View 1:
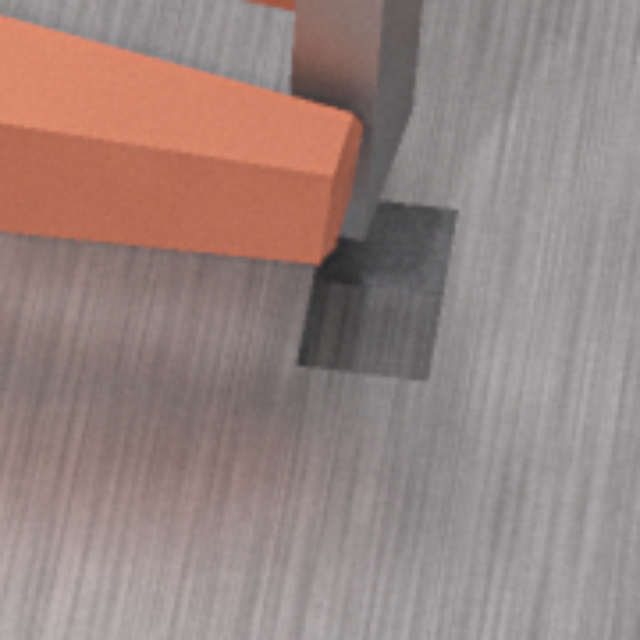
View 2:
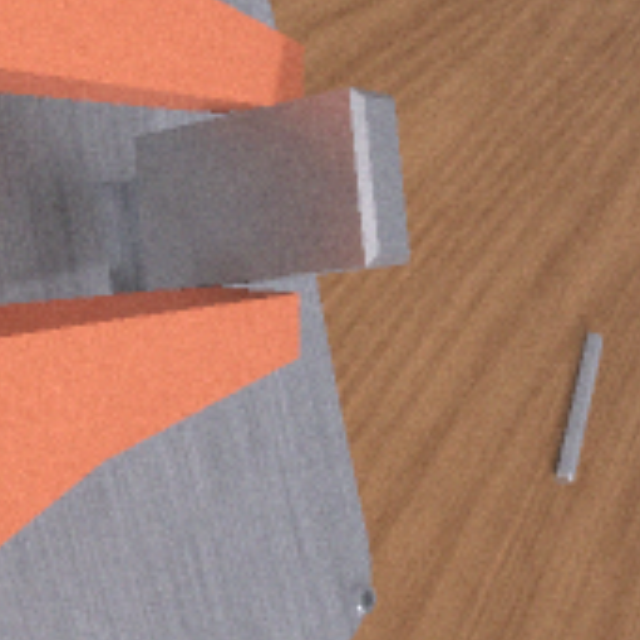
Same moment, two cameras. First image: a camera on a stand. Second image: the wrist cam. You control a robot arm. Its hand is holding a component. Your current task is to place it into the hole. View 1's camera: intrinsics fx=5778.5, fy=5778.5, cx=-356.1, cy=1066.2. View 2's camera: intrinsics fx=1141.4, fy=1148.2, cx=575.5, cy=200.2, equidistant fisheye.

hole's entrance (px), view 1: (378, 286)
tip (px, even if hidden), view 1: (346, 173)
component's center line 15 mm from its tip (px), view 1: (357, 41)
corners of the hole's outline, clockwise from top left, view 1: (329, 194), (458, 209), (428, 381), (296, 365)
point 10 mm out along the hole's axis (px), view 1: (385, 201)
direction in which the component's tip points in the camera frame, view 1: [0.04, 0.59, 0.80]
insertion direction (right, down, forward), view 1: [0.04, 0.59, 0.80]
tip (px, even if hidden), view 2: (156, 215)
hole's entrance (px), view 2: (143, 267)
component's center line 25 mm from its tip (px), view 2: (345, 182)
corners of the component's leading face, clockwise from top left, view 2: (134, 147), (168, 150), (179, 282), (145, 284)
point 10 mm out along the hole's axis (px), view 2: (207, 258)
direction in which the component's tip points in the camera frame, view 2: [-0.91, 0.13, 0.40]
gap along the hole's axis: 0.0073 m
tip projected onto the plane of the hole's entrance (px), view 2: (111, 223)
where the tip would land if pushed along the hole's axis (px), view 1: (342, 235)
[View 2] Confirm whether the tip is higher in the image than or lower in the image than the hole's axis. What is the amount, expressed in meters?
higher, 0.0053 m
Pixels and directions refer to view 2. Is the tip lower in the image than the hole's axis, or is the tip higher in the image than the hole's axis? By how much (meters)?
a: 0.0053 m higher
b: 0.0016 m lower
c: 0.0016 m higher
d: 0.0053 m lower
a
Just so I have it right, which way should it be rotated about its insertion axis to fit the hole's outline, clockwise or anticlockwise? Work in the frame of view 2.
Anticlockwise
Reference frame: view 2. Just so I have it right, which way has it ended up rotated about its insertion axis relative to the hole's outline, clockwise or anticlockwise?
Clockwise
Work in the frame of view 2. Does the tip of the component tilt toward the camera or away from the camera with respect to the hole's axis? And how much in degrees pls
0°
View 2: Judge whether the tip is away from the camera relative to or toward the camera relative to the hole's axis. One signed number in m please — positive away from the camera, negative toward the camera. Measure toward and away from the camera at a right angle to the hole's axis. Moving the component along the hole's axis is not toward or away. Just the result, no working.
-0.0039
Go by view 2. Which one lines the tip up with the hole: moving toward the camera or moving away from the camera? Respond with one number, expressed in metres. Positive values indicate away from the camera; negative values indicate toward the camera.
0.0039
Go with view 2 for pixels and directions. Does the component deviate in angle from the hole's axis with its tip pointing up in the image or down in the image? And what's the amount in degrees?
0°
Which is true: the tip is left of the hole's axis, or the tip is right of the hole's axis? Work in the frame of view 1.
left
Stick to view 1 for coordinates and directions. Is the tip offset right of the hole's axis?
no
